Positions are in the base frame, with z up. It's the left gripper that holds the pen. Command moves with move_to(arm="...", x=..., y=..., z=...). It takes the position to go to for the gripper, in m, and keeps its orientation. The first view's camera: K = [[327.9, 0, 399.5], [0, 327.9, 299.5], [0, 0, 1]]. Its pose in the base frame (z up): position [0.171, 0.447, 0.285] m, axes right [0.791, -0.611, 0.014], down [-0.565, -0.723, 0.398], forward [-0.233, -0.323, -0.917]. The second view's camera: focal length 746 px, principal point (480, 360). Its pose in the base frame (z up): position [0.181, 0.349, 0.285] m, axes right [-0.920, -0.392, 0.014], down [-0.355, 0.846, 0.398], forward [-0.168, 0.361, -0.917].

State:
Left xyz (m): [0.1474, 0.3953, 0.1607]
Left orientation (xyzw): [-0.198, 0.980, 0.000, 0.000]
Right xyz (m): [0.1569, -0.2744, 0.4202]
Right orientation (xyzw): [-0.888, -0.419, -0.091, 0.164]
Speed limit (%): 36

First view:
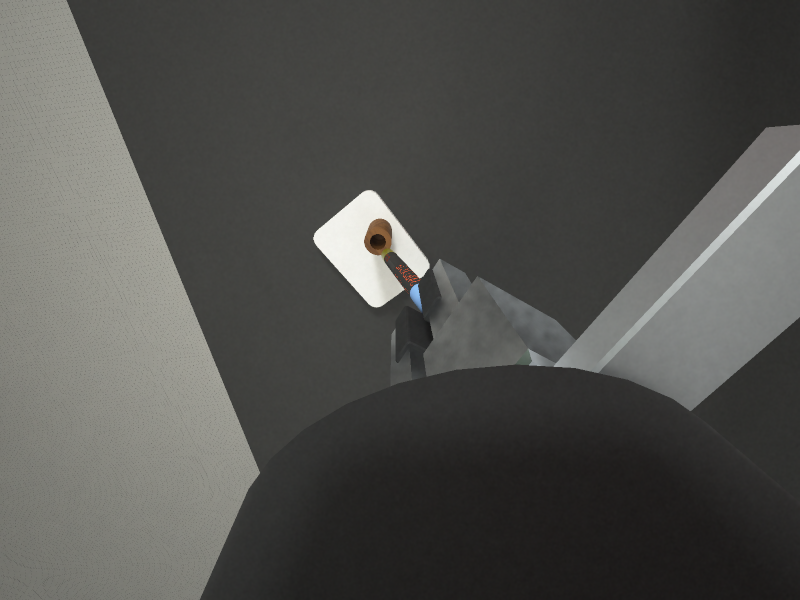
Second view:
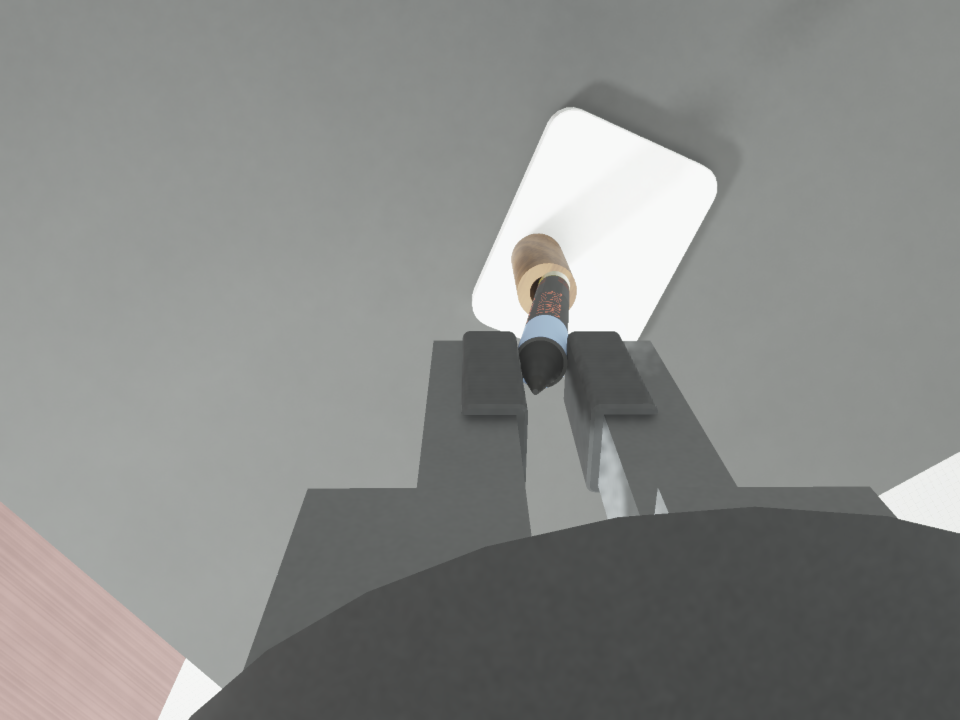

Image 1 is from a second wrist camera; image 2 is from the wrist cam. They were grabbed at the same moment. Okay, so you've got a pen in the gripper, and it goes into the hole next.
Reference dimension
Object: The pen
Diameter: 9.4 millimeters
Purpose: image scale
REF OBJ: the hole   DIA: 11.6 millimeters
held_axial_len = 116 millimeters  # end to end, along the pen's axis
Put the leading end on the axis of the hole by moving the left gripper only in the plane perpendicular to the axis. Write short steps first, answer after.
Now at [0.1474, 0.3953, 0.1607]
Move by [-0.0035, 0.0078, 0.0000]
x: 0.1474 - 0.0035 = 0.1439
y: 0.3953 + 0.0078 = 0.4031
z: 0.1607 + 0.0000 = 0.1607
Answer: move_to(arm="left", x=0.1439, y=0.4031, z=0.1607)

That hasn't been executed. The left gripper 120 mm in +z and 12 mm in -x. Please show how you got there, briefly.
Now at [0.1474, 0.3953, 0.1607]
Move by [-0.0120, 0.0000, 0.1200]
x: 0.1474 - 0.0120 = 0.1354
y: 0.3953 + 0.0000 = 0.3953
z: 0.1607 + 0.1200 = 0.2807
Answer: move_to(arm="left", x=0.1354, y=0.3953, z=0.2807)
